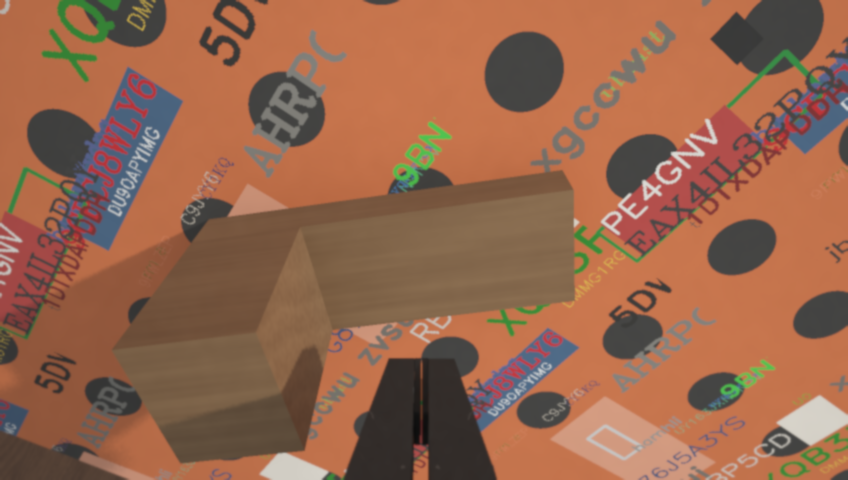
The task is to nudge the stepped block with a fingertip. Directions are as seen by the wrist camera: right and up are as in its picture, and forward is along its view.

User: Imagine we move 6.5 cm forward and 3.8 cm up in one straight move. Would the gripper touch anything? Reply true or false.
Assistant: true
